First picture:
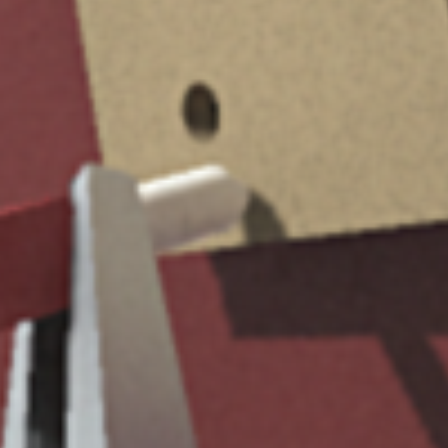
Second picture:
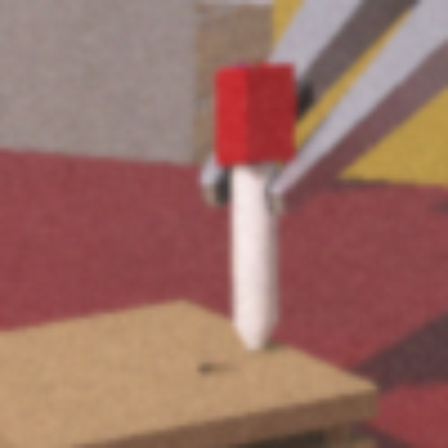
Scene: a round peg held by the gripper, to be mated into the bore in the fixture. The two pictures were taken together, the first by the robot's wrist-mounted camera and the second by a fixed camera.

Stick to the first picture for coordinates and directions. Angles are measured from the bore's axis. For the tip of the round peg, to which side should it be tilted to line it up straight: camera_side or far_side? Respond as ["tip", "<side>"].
["tip", "camera_side"]

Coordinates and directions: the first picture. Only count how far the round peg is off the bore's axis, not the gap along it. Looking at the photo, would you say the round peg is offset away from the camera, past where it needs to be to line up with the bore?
No

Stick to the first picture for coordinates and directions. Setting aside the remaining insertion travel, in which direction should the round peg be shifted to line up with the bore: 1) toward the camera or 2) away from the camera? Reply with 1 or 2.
2

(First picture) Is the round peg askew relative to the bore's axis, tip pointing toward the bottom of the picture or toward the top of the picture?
Up

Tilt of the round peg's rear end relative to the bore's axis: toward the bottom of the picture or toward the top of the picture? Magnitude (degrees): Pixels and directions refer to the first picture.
5 degrees down

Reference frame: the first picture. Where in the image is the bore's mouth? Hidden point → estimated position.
(200, 113)

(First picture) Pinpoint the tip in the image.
(240, 192)

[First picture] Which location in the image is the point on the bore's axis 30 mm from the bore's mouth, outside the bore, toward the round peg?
(2, 132)

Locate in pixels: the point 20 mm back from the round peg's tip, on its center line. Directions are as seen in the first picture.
(136, 224)

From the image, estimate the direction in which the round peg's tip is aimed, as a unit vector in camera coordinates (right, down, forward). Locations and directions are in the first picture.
[0.72, -0.07, 0.69]

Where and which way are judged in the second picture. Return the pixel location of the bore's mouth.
(219, 368)

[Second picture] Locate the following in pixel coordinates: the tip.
(255, 348)

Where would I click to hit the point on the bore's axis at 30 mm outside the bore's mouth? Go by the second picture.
(223, 207)

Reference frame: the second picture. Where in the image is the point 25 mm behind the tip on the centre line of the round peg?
(255, 213)

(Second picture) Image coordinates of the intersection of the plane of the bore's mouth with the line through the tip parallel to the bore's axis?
(255, 351)

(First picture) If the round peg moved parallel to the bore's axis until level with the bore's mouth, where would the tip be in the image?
(243, 191)

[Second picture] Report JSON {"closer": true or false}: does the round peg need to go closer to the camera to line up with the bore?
{"closer": true}
